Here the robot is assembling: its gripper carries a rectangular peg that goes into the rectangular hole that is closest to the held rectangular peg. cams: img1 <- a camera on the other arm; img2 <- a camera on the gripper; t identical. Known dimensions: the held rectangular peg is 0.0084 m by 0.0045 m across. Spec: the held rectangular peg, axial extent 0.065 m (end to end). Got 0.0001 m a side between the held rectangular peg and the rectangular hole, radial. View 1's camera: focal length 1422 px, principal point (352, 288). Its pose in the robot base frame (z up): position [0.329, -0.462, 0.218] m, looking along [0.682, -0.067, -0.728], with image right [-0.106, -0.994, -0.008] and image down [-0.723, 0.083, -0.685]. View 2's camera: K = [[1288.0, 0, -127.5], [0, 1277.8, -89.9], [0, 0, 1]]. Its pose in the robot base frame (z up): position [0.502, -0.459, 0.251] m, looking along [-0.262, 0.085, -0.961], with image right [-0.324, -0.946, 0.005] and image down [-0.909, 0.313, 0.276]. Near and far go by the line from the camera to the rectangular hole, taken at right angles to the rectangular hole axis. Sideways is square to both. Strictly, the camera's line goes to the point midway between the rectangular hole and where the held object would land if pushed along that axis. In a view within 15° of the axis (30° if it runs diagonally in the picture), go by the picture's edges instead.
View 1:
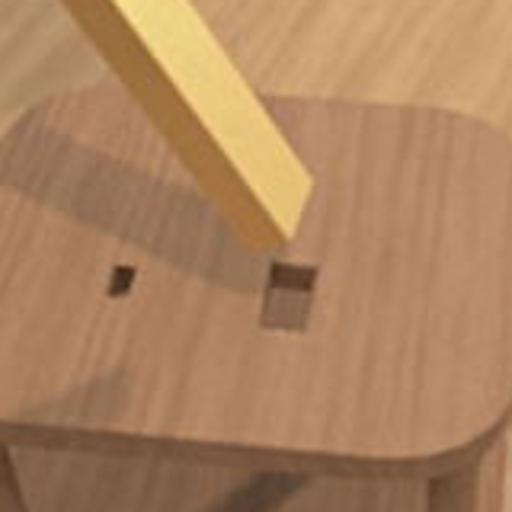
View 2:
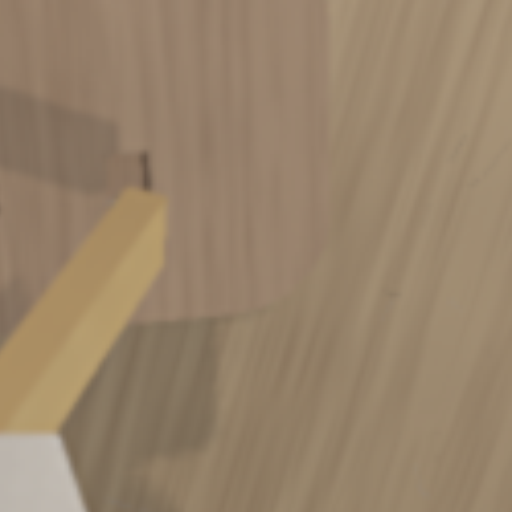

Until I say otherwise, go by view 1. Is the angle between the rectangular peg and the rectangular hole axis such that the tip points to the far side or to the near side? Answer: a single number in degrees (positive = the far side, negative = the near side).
-10
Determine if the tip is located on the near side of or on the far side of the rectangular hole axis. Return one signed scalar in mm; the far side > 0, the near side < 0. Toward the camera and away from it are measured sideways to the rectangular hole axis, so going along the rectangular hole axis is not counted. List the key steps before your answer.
View 1: tip at (281, 216), rectangular hole at (286, 296)
View 2: tip at (145, 225), rectangular hole at (129, 187)
Let g be the gap along the axis, d the offset away from view 1's camera, and s the offset to the right in view 1
s ≈ 0.0 mm
In view 1 it looks 7.4 mm out along the axis: 0.68 g + 0.73 d = 7.4
In view 2 it looks 4.3 mm out along the axis: 0.5 g - 0.86 d + 0.08 s = 4.3
Solving: g = 10.0 mm, d = 0.8 mm
Final answer: 0.8
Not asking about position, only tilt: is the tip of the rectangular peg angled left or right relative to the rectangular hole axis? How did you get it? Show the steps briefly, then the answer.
Tip at (281, 216)
20 mm back along its center line: (162, 50)
If it were straight, that would be at (271, 42)
The difference has a component of 111.3 px left
At about 11.92 px/mm, that's 111.3 / 11.92 = 9.3 mm
Its tail end leans asin(9.3 / 20) = 28° that way, so its tip points right
Final answer: Right
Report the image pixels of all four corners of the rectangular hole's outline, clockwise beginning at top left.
(270, 262), (316, 266), (304, 330), (255, 326)
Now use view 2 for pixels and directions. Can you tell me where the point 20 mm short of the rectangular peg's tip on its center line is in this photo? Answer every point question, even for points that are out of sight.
(80, 317)
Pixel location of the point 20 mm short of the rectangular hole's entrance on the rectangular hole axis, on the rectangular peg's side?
(167, 282)
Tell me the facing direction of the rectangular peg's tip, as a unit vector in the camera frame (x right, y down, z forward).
[0.49, -0.24, 0.84]
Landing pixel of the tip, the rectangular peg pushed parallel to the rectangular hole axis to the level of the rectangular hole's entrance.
(127, 181)
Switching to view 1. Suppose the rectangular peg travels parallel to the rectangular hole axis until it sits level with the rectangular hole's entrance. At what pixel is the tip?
(286, 289)
